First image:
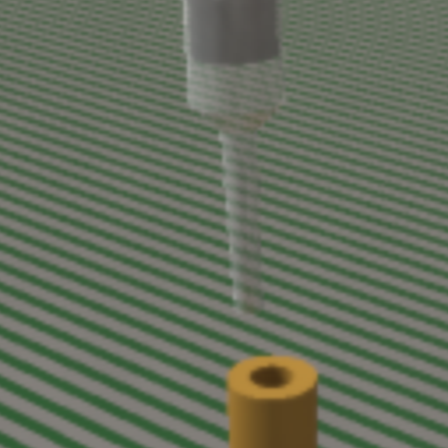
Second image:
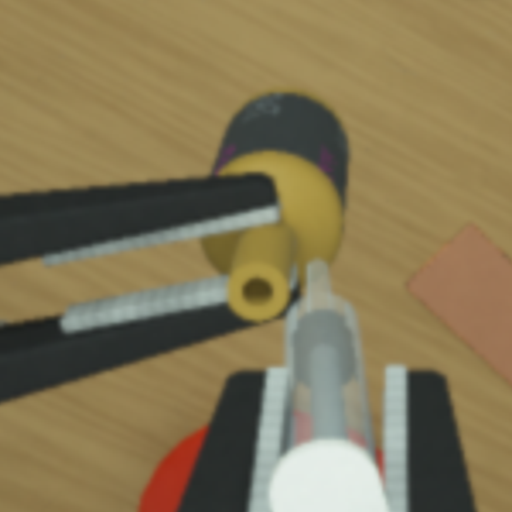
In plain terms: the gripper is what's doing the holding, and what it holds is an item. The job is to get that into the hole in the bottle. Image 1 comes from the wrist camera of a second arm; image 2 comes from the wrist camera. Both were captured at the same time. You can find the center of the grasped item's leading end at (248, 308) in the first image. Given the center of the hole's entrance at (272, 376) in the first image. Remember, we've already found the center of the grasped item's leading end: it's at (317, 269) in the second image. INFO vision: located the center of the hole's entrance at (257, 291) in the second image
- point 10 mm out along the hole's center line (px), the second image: (251, 318)

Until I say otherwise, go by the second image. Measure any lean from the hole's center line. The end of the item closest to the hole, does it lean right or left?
It leans left.

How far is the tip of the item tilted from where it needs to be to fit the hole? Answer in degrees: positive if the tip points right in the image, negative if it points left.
-3.4°

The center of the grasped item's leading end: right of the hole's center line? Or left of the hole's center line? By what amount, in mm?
8.4 mm right

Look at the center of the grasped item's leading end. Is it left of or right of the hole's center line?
right
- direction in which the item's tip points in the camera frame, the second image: [-0.11, -0.30, 0.95]

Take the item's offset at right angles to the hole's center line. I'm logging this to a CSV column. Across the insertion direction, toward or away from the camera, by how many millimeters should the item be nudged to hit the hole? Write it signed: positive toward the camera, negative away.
-6.4

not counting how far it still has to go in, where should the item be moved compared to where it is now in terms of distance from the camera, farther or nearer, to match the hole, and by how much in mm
farther, 6.4 mm
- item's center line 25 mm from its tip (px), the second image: (322, 331)

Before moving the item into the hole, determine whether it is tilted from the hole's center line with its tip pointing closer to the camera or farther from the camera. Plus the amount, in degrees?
3.0° farther
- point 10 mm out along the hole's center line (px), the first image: (270, 291)

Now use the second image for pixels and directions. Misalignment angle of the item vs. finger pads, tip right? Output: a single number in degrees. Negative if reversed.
-4.3
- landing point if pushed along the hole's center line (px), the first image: (249, 332)
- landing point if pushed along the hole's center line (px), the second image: (318, 261)

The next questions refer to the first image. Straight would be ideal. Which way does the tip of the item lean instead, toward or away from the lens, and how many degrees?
Toward the lens, 4.4°

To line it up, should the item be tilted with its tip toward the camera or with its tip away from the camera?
Tilt it 4.4° with its tip away from the camera.

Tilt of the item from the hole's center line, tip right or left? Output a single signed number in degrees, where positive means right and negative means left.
1.4

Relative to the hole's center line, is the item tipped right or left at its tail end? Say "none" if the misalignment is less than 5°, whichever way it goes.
none
